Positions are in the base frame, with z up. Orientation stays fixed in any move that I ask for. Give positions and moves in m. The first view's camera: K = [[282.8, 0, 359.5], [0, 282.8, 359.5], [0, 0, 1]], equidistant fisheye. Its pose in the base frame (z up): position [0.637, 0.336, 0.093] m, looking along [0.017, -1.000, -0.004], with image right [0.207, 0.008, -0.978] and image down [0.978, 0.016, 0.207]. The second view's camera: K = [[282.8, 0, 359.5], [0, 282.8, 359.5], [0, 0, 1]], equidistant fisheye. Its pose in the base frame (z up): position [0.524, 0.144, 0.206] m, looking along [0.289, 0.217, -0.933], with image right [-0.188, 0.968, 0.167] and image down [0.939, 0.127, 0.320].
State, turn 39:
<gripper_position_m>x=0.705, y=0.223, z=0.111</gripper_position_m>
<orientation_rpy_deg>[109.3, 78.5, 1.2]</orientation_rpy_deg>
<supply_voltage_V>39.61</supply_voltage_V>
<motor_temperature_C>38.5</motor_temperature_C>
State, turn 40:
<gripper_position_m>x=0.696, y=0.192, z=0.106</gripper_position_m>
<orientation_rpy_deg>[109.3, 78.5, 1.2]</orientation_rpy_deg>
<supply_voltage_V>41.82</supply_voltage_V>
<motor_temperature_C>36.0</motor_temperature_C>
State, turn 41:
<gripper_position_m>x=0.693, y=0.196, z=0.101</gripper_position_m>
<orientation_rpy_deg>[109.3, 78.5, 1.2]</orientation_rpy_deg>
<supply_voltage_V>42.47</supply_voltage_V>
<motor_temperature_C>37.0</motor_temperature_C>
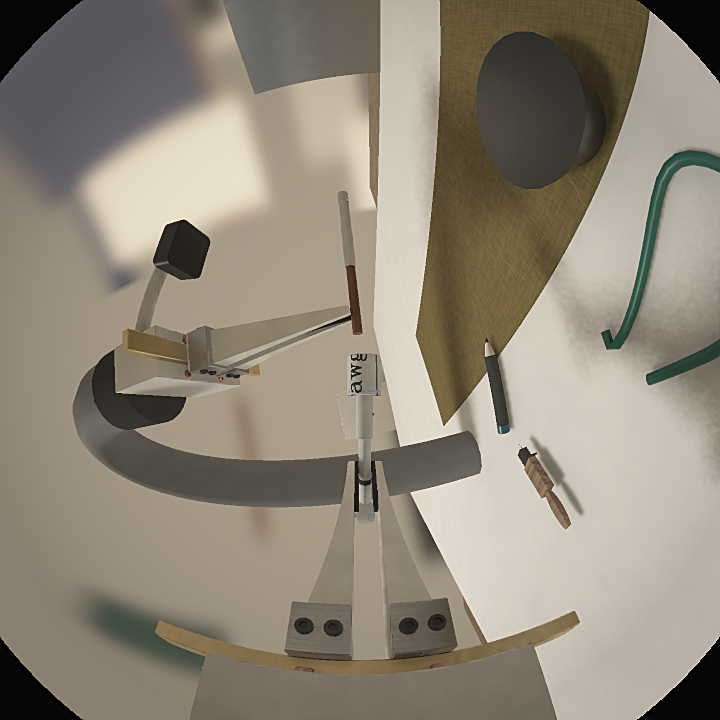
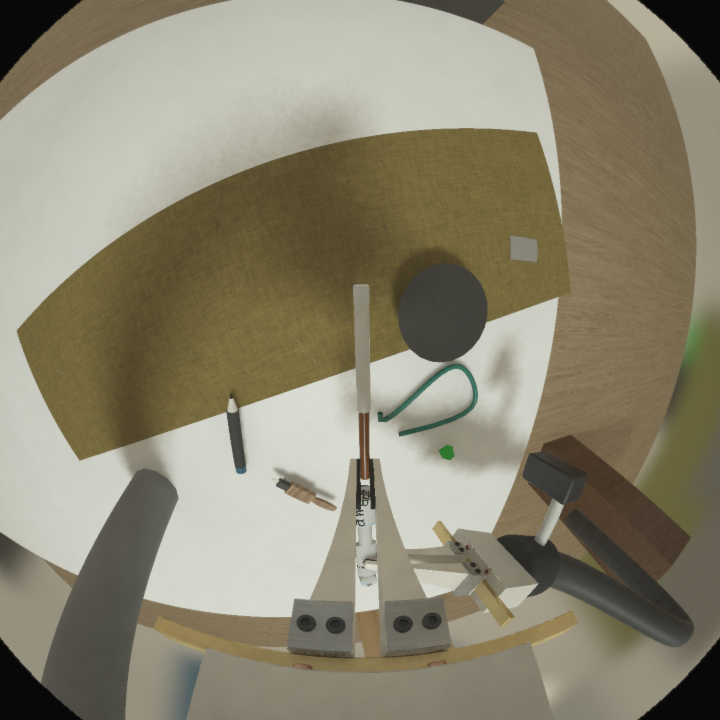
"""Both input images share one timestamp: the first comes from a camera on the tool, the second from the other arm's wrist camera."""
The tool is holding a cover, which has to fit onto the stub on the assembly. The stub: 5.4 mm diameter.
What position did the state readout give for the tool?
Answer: x=0.693, y=0.196, z=0.101
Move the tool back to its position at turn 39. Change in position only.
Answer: x=0.012, y=0.027, z=0.010
